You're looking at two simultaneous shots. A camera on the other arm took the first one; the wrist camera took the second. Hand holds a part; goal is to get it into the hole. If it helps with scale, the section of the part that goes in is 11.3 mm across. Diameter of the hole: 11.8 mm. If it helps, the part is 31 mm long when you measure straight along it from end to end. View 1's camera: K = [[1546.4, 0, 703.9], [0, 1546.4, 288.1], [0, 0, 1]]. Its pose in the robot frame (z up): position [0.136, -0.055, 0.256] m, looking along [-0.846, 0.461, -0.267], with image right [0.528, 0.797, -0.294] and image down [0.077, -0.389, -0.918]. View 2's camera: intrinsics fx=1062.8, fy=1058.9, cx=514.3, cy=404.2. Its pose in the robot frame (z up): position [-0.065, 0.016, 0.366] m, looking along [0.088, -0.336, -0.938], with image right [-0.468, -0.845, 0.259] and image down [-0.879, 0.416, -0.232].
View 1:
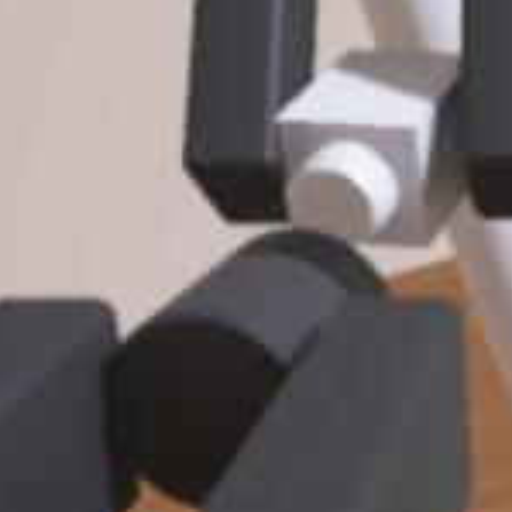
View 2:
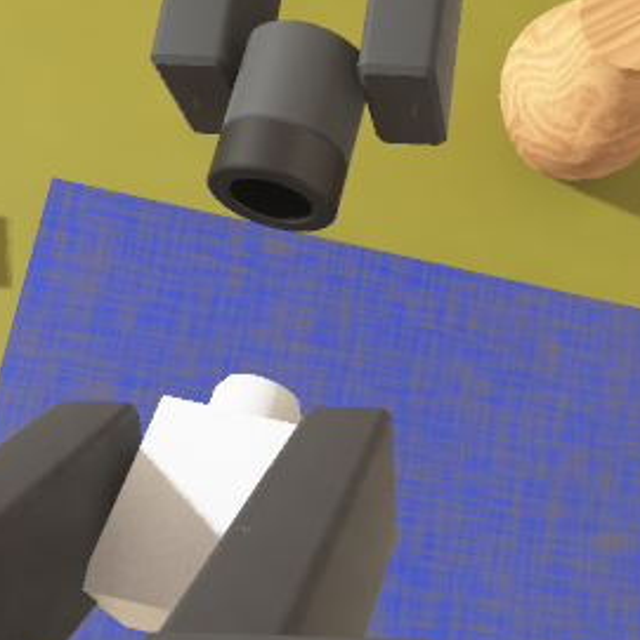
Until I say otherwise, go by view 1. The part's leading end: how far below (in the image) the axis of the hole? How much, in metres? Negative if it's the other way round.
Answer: -0.0026
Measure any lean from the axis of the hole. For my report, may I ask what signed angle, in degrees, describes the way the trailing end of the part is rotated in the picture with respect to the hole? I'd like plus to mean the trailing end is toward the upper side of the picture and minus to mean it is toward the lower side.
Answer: +9.0°
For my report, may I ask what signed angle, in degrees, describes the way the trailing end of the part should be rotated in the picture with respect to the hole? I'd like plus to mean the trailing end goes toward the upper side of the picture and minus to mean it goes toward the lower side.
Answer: -9.0°
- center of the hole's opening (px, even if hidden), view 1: (306, 316)
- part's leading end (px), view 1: (332, 208)
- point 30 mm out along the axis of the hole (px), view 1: (395, 228)
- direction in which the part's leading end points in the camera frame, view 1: [-0.16, 0.47, -0.87]
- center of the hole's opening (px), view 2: (271, 201)
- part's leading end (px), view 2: (262, 393)
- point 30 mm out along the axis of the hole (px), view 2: (215, 401)
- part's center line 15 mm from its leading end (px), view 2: (221, 497)
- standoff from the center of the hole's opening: 0.0286 m
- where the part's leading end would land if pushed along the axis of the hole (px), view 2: (314, 199)
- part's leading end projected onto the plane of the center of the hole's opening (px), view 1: (235, 289)
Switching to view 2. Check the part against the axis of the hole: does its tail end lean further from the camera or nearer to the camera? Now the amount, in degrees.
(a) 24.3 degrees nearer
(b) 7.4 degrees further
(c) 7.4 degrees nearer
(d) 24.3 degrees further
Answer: c
